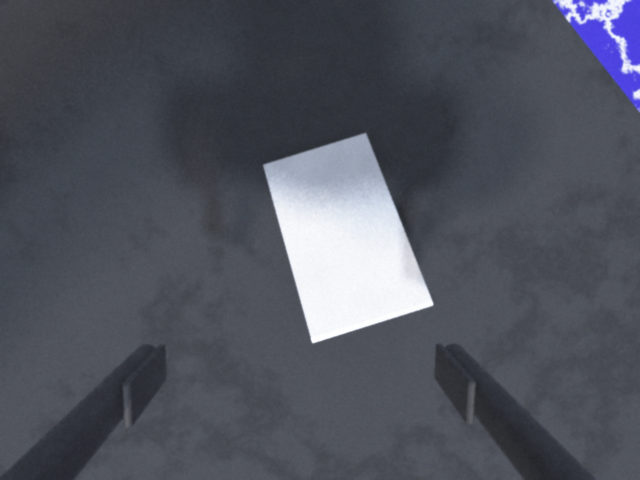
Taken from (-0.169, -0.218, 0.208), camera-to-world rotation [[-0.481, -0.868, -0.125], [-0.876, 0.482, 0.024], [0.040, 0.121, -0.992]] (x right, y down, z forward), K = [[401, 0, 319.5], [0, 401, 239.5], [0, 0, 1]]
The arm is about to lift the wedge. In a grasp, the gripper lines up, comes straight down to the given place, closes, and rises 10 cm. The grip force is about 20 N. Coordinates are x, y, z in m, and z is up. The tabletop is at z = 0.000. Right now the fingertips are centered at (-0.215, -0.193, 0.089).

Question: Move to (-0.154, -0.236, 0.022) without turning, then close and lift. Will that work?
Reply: No

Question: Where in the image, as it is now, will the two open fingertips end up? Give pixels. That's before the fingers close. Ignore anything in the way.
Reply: (229, 142) and (411, 145)

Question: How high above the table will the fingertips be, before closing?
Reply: 0.022 m

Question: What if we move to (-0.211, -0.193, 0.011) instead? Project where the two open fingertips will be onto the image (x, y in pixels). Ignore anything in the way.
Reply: (217, 287) and (382, 288)

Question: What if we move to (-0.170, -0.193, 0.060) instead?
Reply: (129, 226) and (356, 228)
